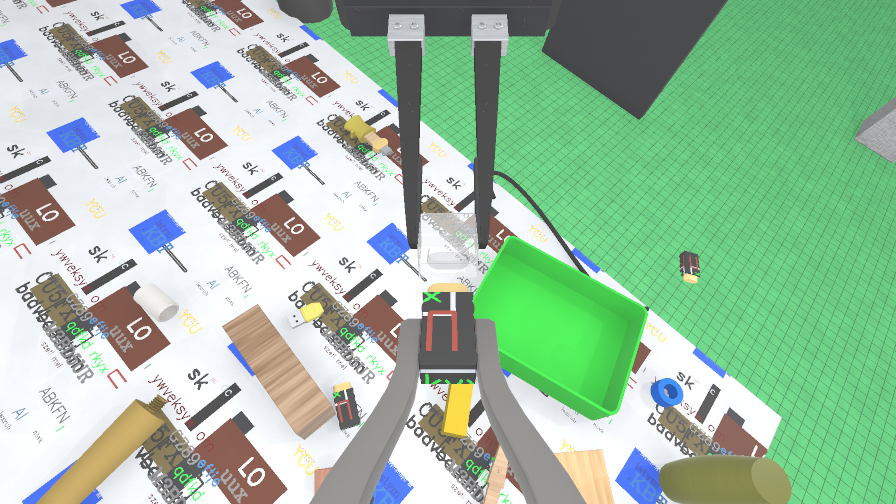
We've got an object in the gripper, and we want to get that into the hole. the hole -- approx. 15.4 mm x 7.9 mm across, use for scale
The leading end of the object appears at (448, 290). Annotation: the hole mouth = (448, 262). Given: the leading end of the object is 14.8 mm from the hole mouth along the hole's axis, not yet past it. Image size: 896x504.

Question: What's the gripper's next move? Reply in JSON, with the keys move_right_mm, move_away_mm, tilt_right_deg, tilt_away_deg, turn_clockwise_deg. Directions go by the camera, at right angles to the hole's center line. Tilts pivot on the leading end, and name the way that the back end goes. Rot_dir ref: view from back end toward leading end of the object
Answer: {"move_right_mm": 0.0, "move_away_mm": 0.0, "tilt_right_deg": 0, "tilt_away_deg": 0, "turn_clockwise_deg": 0}

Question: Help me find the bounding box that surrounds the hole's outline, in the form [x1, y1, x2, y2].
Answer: [427, 254, 468, 270]

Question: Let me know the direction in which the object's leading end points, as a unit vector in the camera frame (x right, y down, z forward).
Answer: [0.00, -0.62, 0.79]

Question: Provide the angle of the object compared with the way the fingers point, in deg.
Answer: 0°

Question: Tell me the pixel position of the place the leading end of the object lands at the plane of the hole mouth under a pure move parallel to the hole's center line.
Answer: (448, 262)

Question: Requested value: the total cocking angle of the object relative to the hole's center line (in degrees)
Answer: 0°
